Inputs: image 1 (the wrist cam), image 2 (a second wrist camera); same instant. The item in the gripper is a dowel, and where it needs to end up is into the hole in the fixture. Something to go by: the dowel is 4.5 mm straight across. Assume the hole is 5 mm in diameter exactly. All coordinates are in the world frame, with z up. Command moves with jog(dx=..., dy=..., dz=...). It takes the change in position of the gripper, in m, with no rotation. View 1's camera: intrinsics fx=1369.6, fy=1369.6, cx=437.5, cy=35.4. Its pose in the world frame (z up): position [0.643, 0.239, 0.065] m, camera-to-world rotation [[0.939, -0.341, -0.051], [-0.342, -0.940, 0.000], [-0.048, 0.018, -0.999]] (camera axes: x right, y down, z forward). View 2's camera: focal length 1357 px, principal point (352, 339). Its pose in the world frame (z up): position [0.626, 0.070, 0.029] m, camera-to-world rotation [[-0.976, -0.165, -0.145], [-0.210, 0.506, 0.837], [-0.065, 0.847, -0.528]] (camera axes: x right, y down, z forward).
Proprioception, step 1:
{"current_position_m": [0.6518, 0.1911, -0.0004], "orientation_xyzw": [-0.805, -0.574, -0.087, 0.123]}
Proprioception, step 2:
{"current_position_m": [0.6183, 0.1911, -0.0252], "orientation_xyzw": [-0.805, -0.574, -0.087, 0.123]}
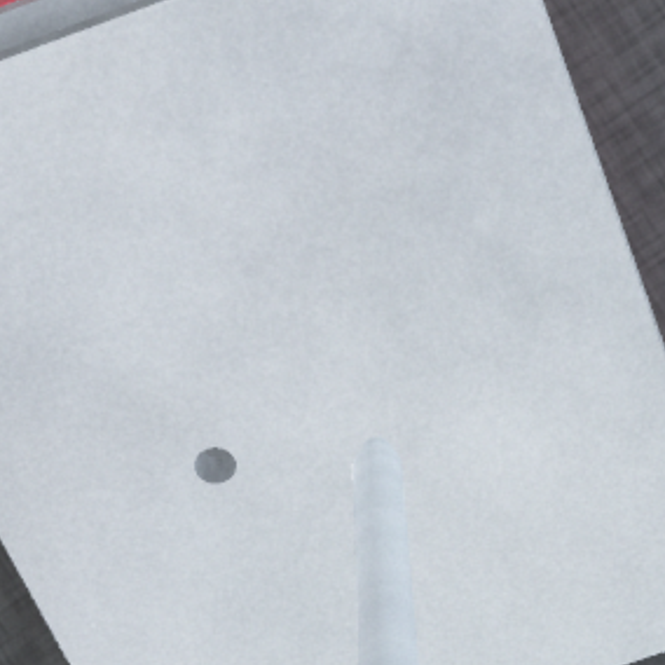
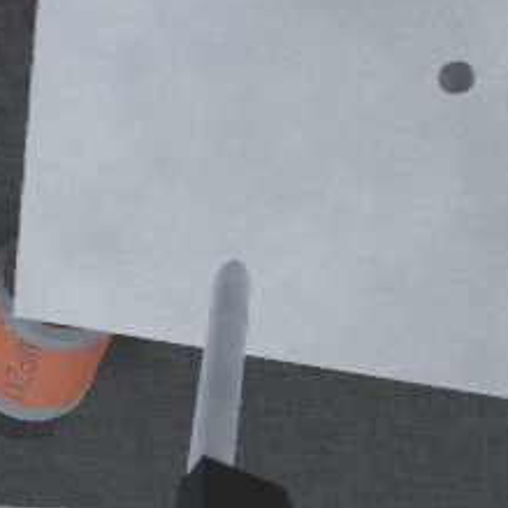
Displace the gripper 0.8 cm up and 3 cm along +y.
jog(dx=0.0000, dy=0.0300, dz=0.0080)
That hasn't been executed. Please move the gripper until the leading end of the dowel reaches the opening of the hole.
jog(dx=-0.0255, dy=-0.0047, dz=-0.0332)
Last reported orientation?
[-0.805, -0.574, -0.087, 0.123]
